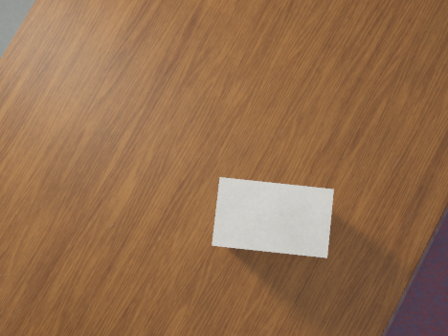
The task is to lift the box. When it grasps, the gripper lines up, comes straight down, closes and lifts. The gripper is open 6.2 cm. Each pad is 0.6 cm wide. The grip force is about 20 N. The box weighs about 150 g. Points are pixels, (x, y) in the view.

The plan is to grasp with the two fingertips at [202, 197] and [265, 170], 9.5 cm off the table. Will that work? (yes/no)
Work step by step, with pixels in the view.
Way in: clear.
Between the pads: nothing. They close 0.6 cm short of it.
Answer: no
